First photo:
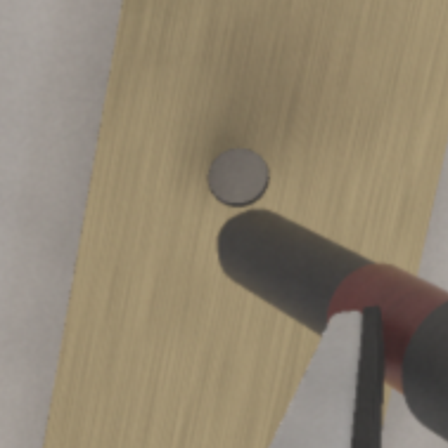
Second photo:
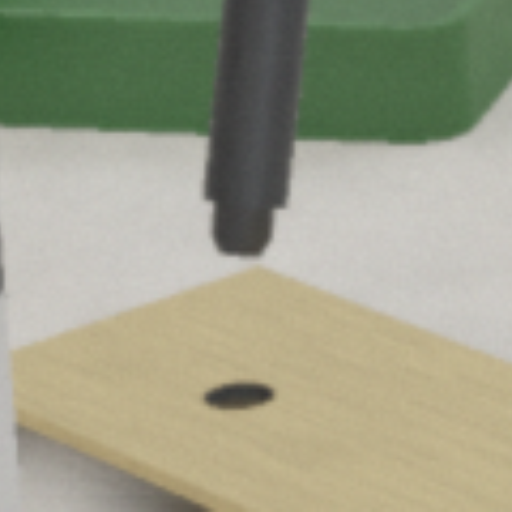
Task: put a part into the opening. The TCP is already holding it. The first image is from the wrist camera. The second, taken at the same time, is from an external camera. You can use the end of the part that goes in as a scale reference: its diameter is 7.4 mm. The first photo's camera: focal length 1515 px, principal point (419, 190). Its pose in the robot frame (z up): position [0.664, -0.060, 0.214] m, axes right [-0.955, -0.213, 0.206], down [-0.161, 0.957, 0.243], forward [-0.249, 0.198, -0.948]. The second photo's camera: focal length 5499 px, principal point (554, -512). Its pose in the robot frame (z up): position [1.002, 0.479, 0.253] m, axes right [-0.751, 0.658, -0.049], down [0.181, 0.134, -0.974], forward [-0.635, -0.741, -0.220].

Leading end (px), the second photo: (239, 254)
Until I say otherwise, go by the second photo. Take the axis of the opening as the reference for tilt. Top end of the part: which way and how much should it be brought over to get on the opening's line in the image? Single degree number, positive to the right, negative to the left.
-10°
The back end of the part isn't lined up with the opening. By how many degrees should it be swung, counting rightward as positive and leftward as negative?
-10°
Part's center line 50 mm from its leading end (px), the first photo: (426, 343)
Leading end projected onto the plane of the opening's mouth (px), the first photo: (224, 200)
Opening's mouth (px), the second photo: (239, 395)
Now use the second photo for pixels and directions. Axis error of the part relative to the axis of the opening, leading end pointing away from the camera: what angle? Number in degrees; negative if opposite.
-14
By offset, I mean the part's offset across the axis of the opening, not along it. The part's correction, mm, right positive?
-1 mm
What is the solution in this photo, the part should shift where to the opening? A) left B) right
A
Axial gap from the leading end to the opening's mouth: 19 mm
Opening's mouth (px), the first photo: (238, 177)
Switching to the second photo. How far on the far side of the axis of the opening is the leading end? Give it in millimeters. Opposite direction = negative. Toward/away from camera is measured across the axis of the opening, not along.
-4
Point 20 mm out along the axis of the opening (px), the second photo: (228, 236)
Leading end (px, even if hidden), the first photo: (236, 237)
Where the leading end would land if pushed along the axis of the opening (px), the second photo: (249, 407)
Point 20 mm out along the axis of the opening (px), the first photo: (253, 214)
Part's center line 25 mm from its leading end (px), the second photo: (262, 42)
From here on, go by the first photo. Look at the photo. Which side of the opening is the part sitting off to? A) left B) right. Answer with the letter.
A
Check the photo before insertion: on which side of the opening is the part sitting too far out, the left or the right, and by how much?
The left, 2 mm
